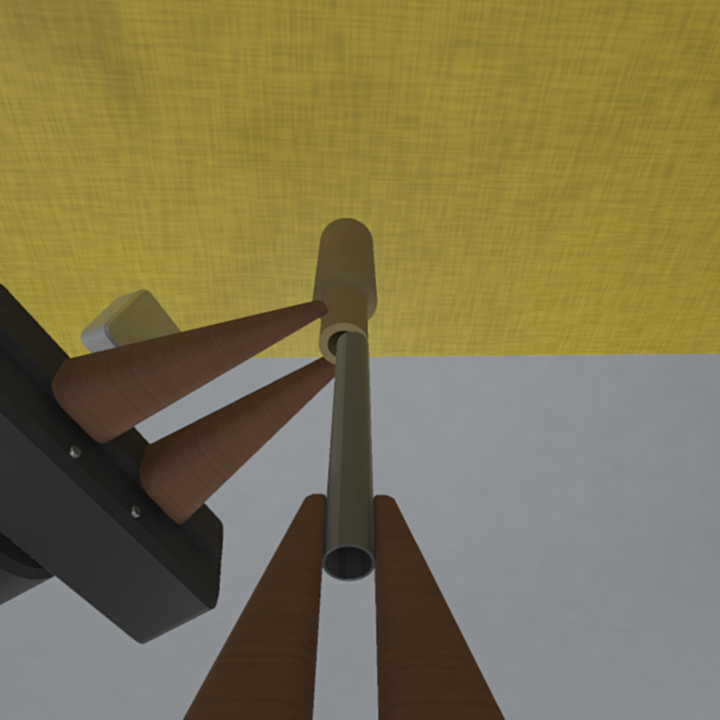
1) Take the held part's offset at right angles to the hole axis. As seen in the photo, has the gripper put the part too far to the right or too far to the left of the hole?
It has put it too far to the right.
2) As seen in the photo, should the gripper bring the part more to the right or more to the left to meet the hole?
It should bring it more to the left.
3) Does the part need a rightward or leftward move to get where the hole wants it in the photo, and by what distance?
Leftward, 3.2 mm
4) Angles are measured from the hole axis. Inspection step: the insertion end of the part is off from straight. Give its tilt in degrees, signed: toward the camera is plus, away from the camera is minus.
-2°
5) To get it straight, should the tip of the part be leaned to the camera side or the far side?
Lean it 2° to the camera side.
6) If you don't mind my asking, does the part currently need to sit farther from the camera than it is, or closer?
farther
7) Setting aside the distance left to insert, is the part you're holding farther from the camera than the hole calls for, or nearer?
Nearer
